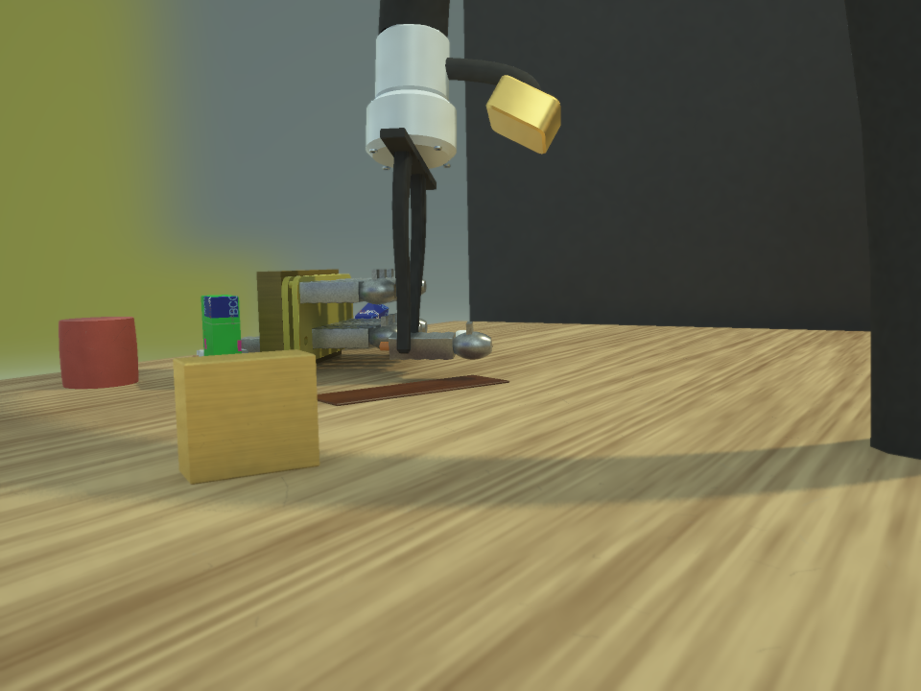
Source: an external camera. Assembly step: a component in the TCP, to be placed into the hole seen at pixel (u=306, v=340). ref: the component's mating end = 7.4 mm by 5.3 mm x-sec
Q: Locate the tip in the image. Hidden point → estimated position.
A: (380, 346)
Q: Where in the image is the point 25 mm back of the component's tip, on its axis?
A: (419, 345)
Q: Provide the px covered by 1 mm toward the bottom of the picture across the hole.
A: 1.5
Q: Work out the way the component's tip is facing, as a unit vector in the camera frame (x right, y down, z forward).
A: [-0.99, 0.01, 0.15]
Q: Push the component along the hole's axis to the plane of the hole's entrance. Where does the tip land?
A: (290, 346)
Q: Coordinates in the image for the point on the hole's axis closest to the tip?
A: (392, 340)
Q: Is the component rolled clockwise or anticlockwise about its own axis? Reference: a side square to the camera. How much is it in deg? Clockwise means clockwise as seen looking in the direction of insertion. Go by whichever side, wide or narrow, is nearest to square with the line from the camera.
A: Can't tell exactly from this view: somewhere between 1.0 degrees anticlockwise and 41.0 degrees anticlockwise. I'd look again from closer, or from another side.
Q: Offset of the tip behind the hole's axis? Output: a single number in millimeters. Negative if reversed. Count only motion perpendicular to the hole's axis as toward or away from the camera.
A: -30.5
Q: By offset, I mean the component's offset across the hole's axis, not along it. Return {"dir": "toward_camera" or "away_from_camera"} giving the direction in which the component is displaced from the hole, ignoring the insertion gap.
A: {"dir": "toward_camera"}
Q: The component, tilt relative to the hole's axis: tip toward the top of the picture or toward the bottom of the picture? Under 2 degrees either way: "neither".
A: neither
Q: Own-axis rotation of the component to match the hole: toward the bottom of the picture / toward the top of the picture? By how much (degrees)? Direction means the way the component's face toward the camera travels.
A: Unclear from this view: somewhere between 39.0 degrees up and 1.0 degrees down. A closer look or another angle would help.
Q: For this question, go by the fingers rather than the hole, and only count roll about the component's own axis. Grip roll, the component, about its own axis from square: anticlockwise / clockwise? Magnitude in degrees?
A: Unclear from this view: probably between 7.0 degrees anticlockwise and 47.0 degrees anticlockwise. A closer look or another angle would help.
